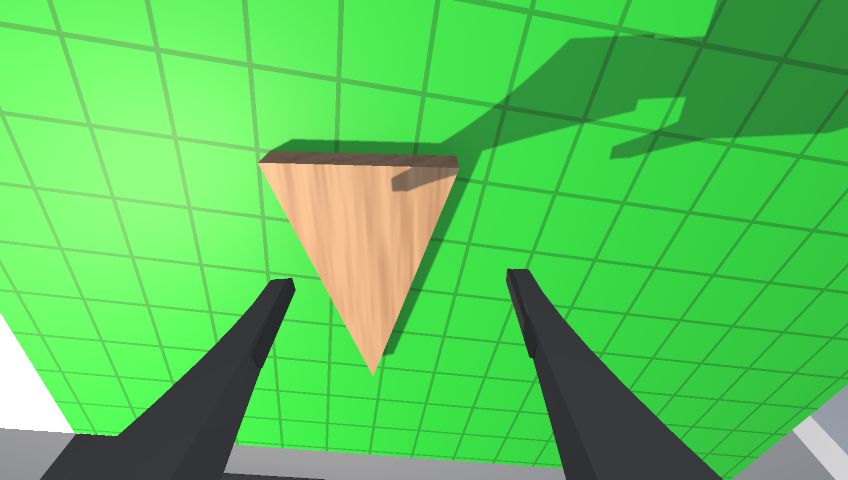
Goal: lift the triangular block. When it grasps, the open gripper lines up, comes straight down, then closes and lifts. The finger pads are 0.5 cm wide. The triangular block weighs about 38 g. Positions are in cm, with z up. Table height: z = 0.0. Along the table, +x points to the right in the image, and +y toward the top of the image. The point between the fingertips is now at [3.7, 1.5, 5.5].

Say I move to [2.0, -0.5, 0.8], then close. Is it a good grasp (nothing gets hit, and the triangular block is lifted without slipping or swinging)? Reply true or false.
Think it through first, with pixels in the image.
Open fingertips: [294, 251] and [442, 245]
Their height above the table: 0.8 cm
Way in: clear.
The fingers overlap it by 0.5 cm from their tips.
Width at the pads: 5.1 cm
Once gripped, the pads press on it about 15° from head-on.
Weight: about 38 g
Center of mass: [367, 246], 0.1 cm horizontally from the middle of where it's gripped
The pads can hold that.
Answer: true
